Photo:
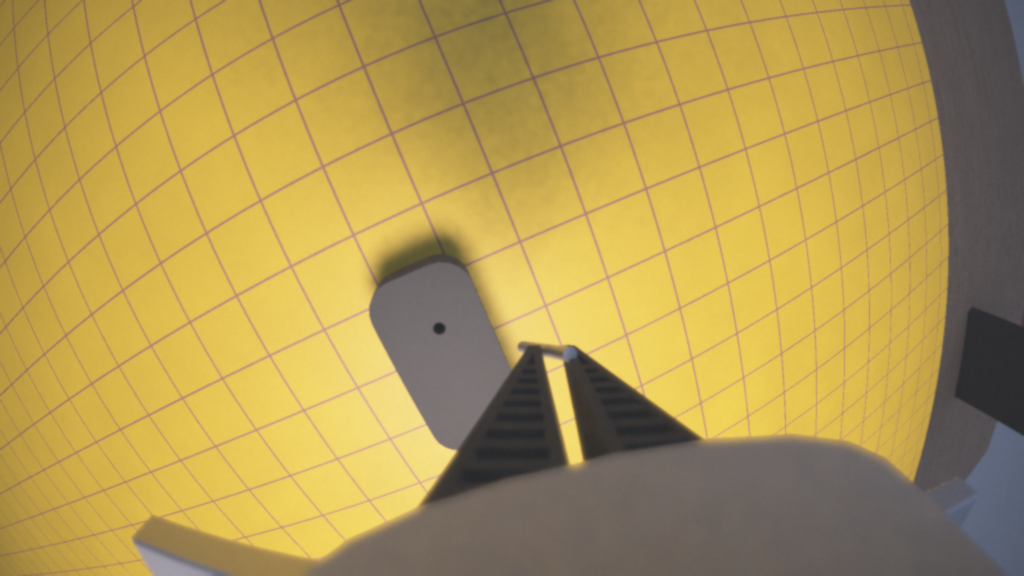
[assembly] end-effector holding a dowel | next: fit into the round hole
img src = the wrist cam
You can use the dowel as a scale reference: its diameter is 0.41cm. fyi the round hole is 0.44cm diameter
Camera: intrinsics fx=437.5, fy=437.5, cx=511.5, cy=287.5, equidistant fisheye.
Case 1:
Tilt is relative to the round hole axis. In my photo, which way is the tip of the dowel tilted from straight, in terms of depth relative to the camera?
Away from the camera
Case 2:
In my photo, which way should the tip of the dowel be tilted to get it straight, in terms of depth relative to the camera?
Toward the camera
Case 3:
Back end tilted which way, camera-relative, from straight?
Toward the camera.
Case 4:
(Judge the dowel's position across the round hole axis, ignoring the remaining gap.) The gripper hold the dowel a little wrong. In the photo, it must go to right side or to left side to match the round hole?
Left side
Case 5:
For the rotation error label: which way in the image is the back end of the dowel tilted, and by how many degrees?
Right, 12°
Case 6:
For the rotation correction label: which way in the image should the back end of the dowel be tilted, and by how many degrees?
Left, 12°
